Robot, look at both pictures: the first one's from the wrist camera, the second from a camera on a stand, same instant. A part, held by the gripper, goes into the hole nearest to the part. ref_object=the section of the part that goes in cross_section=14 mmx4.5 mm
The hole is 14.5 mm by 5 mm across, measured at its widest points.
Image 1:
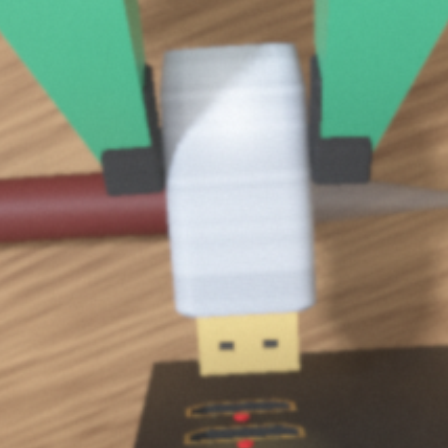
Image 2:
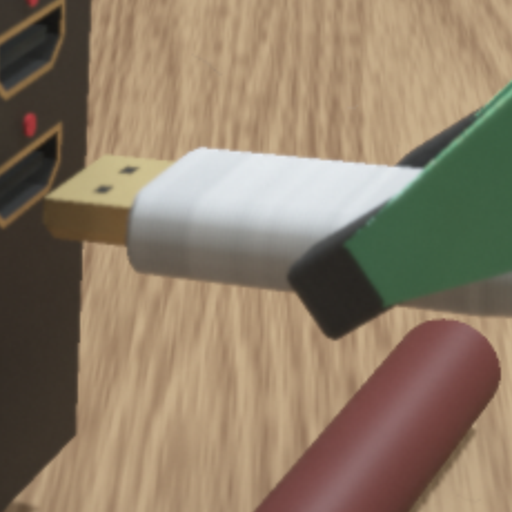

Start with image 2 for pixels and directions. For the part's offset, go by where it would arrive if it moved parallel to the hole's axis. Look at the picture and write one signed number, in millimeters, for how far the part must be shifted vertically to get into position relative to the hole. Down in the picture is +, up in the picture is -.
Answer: -1.1 mm
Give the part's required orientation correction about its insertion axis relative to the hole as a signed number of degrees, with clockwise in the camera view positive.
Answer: -2°
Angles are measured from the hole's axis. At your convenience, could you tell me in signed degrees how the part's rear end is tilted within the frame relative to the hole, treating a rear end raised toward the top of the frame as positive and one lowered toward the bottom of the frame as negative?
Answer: +3°
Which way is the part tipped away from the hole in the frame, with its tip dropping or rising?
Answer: dropping
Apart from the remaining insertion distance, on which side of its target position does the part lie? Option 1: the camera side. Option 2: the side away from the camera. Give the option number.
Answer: 1
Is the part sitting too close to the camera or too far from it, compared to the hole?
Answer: Too close
